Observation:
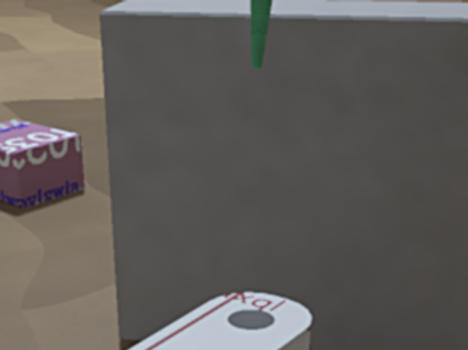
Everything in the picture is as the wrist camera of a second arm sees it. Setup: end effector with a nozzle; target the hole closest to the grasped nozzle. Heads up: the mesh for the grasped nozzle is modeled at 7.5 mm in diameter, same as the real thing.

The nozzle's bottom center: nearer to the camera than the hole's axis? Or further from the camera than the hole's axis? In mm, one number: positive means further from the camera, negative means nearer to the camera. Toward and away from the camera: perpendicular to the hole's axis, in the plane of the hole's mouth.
1

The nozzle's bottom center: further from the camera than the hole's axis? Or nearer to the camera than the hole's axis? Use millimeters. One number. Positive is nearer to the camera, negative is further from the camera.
-1

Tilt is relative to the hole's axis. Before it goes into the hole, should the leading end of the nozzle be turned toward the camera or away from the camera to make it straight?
toward

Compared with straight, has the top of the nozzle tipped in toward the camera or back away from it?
It has tipped 3 degrees in toward the camera.
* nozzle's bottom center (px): [256, 67]
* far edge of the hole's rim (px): [251, 309]
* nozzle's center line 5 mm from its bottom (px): [259, 30]
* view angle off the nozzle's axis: 76°
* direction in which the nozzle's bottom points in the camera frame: [-0.04, 0.84, 0.54]
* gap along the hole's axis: 40 mm
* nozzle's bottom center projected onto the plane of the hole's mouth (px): [251, 317]
